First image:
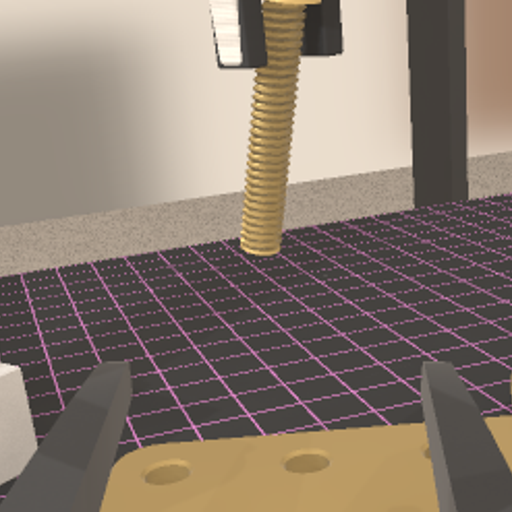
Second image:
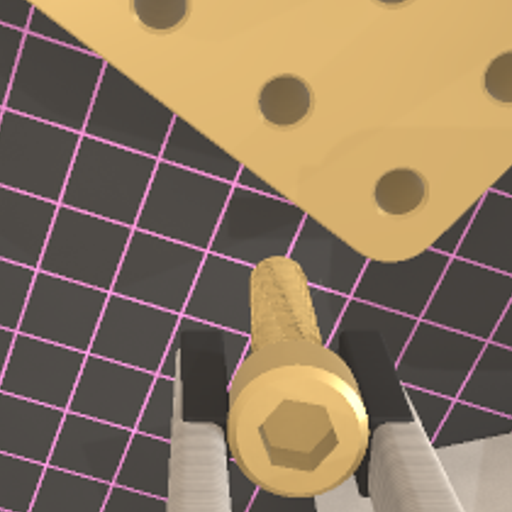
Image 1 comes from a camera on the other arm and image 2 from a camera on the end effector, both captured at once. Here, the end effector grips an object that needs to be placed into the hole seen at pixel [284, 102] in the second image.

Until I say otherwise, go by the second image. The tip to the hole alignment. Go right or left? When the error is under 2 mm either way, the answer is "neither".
Right
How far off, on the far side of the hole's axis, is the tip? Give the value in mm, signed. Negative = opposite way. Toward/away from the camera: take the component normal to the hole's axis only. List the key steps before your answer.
The second image: tip at (278, 282), hole at (284, 102)
The first image: tip at (260, 247), hole at (306, 460)
Let g be the gap along the axis, d the offset away from the second image's camera, and s the offset to the right in the second image
s ≈ -8.9 mm
In the second image it looks 29.8 mm out along the axis: 0.32 g + 0.94 d + 0.06 s = 29.8
In the first image it looks 51.5 mm out along the axis: 0.89 g + 0.29 d - 0.35 s = 51.5
Solving: g = 49.3 mm, d = 15.5 mm
Answer: 15.5
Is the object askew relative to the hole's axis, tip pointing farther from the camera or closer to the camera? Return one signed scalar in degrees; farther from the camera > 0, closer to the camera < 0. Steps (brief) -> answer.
Tip at (278, 282)
50 mm back along its center line: (291, 383)
If it were straight, that would be at (310, 467)
The difference has a component of 79.3 px closer to the camera
At about 6.48 px/mm, that's 79.3 / 6.48 = 12.2 mm
Its tail end leans asin(12.2 / 50) = 14° that way, so its tip points farther from the camera
Answer: 14
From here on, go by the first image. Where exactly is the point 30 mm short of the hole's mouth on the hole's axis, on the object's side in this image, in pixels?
(295, 345)
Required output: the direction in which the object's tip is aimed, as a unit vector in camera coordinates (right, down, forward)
[-0.12, 0.84, 0.52]
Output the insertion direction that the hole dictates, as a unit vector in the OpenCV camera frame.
[0.08, 0.92, 0.39]
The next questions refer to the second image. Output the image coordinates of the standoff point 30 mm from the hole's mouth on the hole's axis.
(299, 152)
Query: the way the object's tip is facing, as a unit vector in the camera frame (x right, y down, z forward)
[0.08, -0.17, 0.98]
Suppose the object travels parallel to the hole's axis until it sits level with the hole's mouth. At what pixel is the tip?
(259, 176)
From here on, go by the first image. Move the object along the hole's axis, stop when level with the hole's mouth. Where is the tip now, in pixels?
(279, 433)
